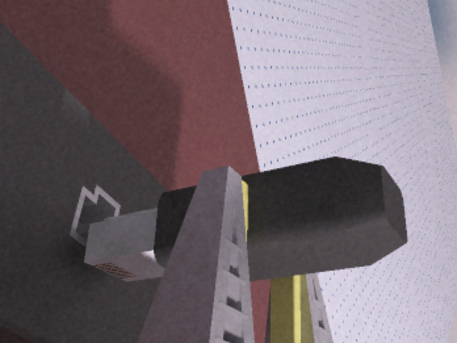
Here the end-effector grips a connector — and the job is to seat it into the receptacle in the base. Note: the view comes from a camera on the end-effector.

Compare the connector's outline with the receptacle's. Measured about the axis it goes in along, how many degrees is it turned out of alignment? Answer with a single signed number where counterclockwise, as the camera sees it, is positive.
+7 degrees
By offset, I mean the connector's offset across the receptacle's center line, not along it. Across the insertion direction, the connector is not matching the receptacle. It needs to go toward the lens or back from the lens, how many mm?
Back from the lens, 2 mm.
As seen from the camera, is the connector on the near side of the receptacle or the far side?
near
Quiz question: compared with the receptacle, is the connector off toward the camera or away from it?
Toward it
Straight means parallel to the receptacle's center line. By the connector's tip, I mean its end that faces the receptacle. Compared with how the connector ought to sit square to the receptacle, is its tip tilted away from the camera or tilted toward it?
Away from the camera
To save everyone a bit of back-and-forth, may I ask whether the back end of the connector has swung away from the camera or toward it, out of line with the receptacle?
Toward
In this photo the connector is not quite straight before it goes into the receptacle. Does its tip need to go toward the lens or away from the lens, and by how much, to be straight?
Toward the lens, 2°
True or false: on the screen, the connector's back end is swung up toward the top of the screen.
True
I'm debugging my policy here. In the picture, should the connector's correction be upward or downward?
Upward
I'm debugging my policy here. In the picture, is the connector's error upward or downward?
Downward
